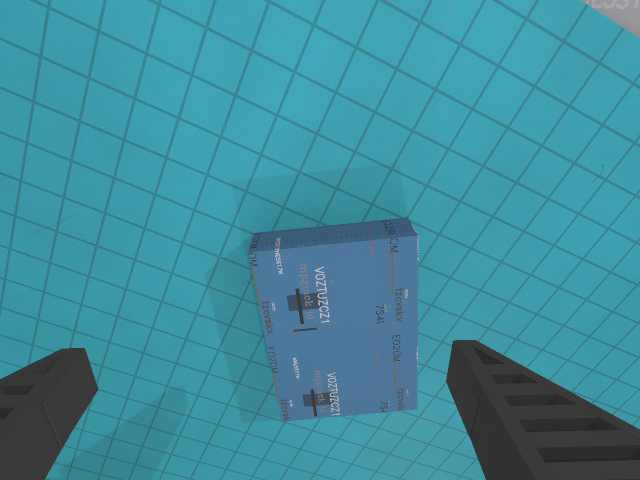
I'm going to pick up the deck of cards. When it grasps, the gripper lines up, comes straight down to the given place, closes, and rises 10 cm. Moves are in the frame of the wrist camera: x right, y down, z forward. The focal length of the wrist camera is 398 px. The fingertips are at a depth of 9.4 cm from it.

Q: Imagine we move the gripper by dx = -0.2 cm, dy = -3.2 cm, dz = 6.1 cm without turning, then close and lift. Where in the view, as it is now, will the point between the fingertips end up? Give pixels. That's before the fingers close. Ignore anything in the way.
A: [285, 234]

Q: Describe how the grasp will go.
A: A finger hits the deck of cards on the way in.

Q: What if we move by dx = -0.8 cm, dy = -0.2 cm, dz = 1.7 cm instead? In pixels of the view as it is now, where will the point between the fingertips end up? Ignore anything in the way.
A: [251, 337]

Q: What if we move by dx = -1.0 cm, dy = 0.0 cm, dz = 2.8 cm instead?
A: [250, 336]

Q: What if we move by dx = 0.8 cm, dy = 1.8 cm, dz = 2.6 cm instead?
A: [307, 397]

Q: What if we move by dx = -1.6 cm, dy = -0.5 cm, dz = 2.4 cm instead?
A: [226, 321]

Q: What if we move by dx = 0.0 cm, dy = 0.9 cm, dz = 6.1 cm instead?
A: [291, 339]

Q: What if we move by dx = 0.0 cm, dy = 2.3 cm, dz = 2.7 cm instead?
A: [282, 412]
